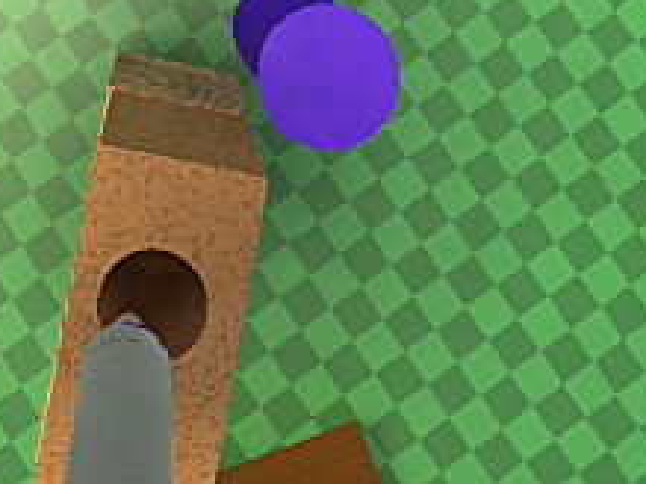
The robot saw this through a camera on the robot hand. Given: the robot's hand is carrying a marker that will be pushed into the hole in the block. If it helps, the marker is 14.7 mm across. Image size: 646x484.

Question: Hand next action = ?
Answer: Shift the marker 4 mm right. Then push it straight in.
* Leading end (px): (129, 312)
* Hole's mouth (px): (152, 306)
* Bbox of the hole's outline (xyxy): [97, 248, 207, 364]
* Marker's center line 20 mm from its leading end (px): (125, 366)
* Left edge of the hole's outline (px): (97, 303)
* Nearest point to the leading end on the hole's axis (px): (152, 313)
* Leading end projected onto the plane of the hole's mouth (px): (129, 304)
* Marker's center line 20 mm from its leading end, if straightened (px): (125, 362)
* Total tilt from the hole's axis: 2°
